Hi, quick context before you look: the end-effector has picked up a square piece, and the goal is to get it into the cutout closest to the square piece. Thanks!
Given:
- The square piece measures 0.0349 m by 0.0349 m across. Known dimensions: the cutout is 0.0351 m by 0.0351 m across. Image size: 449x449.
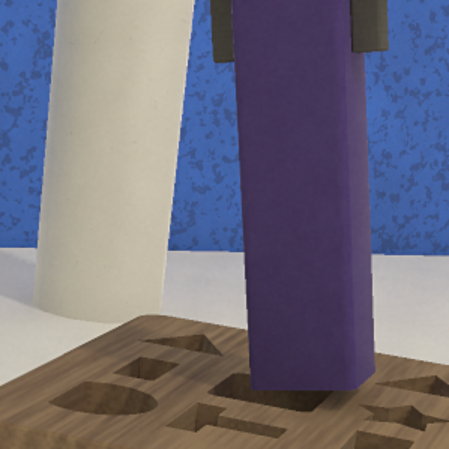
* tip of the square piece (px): (313, 380)
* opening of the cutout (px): (271, 391)
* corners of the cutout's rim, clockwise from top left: (204, 393), (235, 371), (335, 390), (310, 413)
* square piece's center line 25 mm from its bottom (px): (310, 304)
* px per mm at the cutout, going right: 3.1
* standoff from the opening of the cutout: 4.9 mm
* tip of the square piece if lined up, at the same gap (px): (273, 377)
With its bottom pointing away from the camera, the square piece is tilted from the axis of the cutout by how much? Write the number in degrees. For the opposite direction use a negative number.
-4
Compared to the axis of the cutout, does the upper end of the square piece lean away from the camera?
yes
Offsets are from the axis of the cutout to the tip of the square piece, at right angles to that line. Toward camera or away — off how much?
3.1 mm away from the camera.
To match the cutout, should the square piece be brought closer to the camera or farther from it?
Closer
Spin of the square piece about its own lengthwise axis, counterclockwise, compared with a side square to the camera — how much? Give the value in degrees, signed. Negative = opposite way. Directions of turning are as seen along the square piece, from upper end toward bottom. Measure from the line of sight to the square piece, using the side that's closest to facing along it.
-14
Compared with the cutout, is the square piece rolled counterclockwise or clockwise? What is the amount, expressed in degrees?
0 degrees
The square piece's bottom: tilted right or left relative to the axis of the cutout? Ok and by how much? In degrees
10 degrees right
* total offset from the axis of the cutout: 13.7 mm
